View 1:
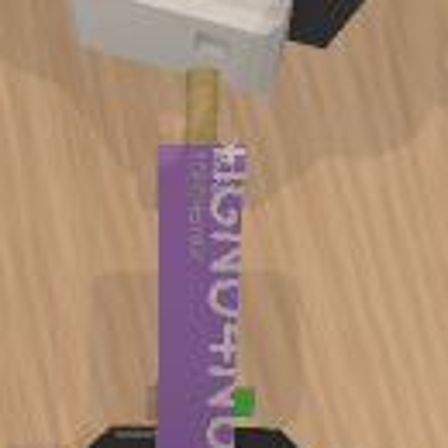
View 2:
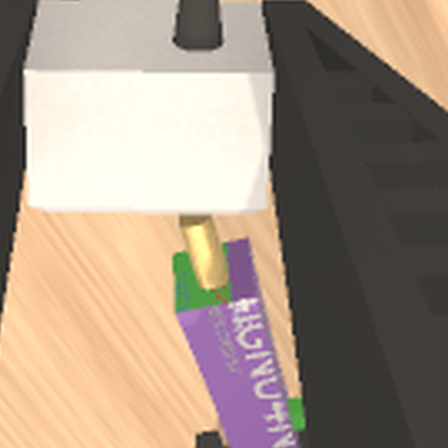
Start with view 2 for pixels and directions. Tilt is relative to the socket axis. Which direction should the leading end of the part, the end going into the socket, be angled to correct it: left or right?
right
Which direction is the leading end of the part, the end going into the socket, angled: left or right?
left
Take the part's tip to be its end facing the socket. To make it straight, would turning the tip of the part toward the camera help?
No
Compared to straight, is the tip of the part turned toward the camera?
Yes
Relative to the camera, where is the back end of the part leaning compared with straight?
Away from the camera
